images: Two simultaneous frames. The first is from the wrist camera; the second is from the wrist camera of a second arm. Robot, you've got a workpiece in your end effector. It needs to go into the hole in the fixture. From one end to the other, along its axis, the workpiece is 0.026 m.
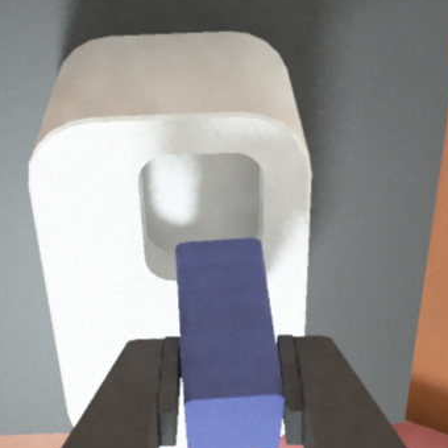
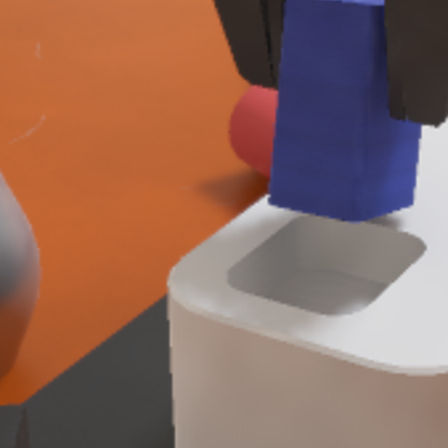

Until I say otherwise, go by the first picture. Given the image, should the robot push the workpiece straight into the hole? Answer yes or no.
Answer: No. Tilt the workpiece's tail end 2 degrees to the left and 15 degrees nearer to the camera, pivoting on its leading end. Shift the workpiece 2.2 mm to the left and 7.8 mm nearer to the camera. Then slide it straight in.
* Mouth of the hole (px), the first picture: (202, 220)
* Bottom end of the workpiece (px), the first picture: (218, 275)
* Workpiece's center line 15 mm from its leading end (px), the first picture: (227, 360)
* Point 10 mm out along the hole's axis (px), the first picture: (203, 259)
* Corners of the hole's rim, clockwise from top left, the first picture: (135, 156), (263, 151), (262, 277), (146, 282)
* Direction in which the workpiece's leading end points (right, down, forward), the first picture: [-0.05, -0.74, 0.67]
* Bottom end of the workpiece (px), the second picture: (342, 204)
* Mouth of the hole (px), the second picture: (327, 261)
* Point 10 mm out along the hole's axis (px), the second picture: (327, 185)
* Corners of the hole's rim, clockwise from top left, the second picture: (211, 282), (307, 207), (438, 240), (350, 323)
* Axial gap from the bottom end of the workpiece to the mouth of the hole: 3.7 mm
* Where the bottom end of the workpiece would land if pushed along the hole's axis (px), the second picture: (341, 231)
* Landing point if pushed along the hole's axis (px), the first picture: (217, 260)
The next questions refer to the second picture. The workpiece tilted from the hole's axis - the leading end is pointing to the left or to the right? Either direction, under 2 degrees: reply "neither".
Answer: Left
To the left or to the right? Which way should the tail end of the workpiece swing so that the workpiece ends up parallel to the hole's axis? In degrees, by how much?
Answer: 5 degrees left
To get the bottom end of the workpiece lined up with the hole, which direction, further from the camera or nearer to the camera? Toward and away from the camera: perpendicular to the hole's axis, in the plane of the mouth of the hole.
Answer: Nearer
